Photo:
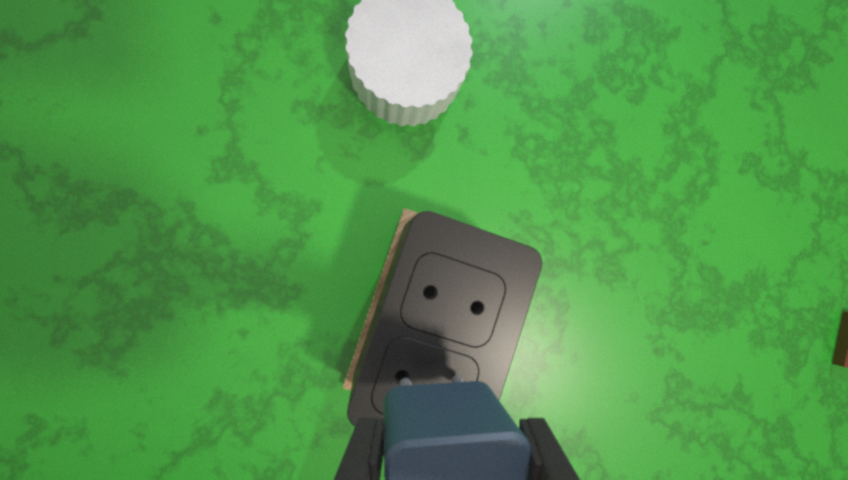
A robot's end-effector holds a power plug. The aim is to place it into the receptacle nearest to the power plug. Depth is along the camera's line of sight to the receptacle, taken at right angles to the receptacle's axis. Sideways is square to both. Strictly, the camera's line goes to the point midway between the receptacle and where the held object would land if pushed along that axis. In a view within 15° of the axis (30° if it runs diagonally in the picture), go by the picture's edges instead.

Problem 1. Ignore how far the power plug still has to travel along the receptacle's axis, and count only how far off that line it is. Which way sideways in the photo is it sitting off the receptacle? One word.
right

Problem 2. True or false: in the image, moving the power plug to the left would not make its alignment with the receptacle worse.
True

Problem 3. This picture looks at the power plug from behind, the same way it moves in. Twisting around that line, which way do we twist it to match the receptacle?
Clockwise.

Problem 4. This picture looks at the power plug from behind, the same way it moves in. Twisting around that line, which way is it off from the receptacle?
Counterclockwise.

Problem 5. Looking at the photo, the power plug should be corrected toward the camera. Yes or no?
No

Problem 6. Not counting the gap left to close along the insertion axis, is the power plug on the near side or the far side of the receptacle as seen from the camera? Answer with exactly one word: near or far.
near
